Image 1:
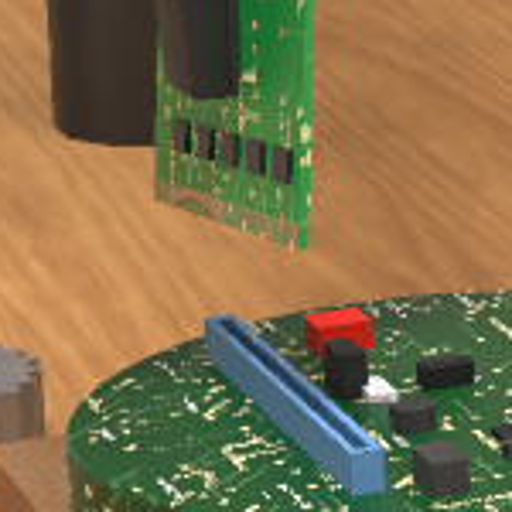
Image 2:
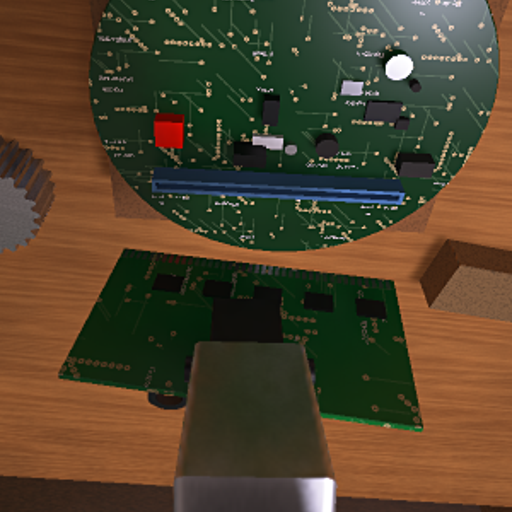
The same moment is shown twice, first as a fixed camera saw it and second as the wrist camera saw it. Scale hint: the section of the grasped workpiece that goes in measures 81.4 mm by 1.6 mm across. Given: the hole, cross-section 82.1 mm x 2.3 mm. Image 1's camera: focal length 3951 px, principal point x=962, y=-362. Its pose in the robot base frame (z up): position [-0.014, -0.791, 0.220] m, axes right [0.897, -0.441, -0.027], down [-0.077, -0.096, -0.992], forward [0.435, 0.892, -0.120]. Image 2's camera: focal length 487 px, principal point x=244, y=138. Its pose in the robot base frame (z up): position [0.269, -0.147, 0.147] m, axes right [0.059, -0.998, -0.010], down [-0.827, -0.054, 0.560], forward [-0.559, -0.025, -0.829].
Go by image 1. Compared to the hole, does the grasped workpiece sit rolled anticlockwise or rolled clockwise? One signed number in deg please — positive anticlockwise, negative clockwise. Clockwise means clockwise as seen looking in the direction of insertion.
1
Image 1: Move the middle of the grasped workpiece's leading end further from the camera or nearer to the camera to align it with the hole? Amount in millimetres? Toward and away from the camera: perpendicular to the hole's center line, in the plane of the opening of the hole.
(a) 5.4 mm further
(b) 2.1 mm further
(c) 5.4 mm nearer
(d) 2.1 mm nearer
c
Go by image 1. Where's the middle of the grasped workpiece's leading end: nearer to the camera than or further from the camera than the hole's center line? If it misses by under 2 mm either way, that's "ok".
further
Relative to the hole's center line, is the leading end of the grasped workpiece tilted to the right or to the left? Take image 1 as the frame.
left
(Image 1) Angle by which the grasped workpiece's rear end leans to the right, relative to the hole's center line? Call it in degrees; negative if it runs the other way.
4
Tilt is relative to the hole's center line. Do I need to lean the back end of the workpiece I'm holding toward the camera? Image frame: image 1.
Yes.
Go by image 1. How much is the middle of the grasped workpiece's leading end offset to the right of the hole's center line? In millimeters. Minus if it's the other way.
-8.9
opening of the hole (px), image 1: x=288, y=379
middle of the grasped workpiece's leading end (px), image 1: x=227, y=223
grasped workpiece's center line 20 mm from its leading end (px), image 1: x=230, y=103
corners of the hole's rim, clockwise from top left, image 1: x=217, y=320, x=230, y=318, x=368, y=444, x=354, y=447
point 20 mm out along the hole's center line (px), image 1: x=283, y=263
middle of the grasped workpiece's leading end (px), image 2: x=255, y=265
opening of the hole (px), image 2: x=278, y=192
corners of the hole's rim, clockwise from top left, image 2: x=159, y=183, x=396, y=195, x=394, y=200, x=160, y=188
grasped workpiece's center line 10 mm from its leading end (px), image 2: x=251, y=289
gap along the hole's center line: 26.0 mm
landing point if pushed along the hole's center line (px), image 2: x=254, y=207
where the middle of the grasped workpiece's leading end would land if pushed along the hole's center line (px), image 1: x=234, y=374
